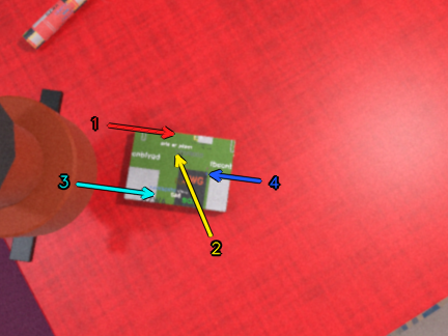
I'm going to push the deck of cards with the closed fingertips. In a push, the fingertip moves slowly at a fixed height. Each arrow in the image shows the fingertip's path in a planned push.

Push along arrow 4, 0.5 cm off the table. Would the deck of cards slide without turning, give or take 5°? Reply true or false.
true
